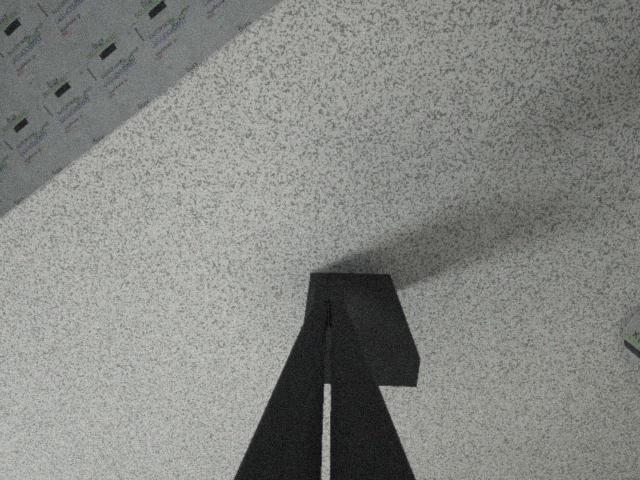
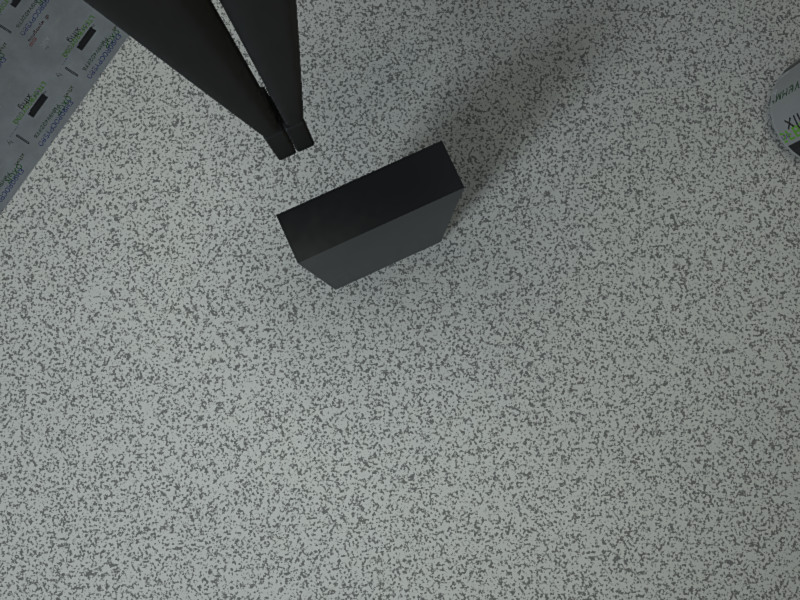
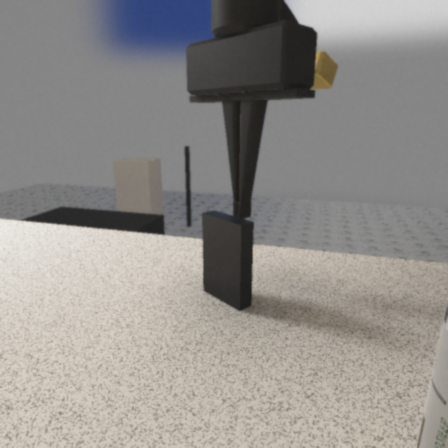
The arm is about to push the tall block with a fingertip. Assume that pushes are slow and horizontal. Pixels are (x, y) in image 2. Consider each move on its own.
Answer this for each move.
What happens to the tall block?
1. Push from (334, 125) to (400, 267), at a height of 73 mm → It starts to tip over.
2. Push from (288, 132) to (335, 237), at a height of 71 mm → It starts to tip over.
